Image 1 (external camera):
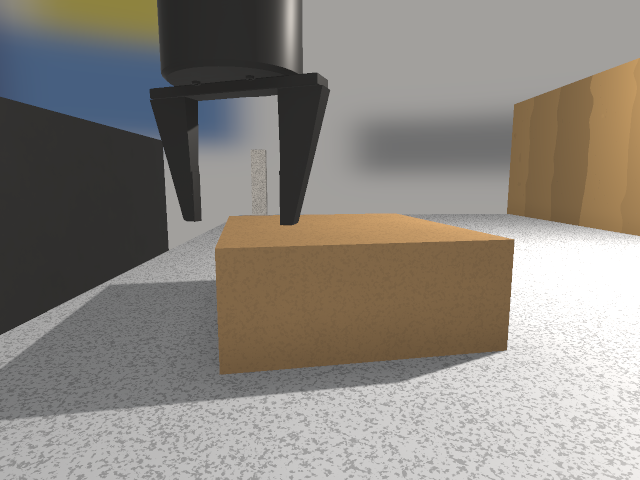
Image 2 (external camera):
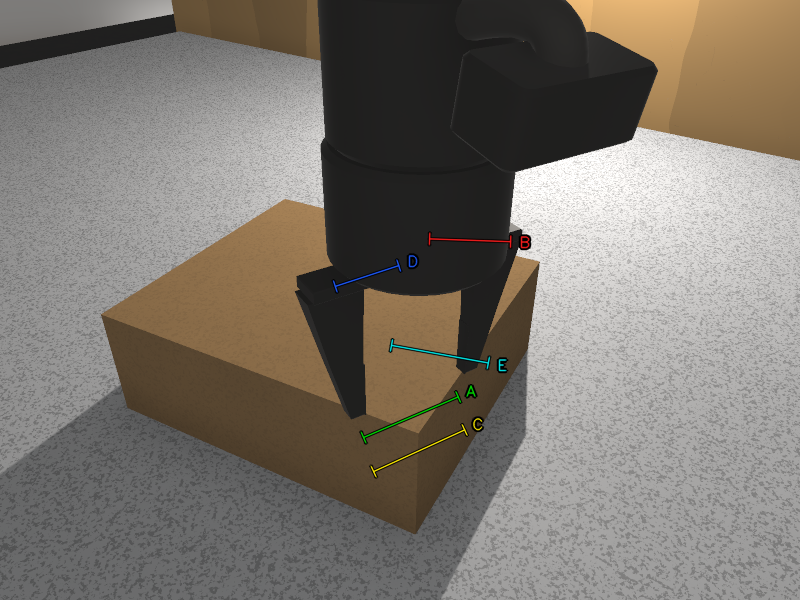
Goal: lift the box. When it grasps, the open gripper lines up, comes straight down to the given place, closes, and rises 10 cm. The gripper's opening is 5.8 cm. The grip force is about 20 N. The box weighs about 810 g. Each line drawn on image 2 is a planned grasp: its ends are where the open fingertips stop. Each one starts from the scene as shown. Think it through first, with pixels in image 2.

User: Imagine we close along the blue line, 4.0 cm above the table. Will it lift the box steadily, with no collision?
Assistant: Open fingertips: [335, 286] and [398, 265]
Way in: a finger hits the box at [335, 245].
Answer: No

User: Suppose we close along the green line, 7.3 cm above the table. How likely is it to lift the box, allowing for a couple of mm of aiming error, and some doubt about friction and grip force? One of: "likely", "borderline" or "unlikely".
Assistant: Open fingertips: [363, 437] and [458, 396]
Way in: clear.
The fingers overlap it by 0.5 cm from their tips.
They meet a corner or a slope.
That's too steep for friction to hold.
Answer: unlikely
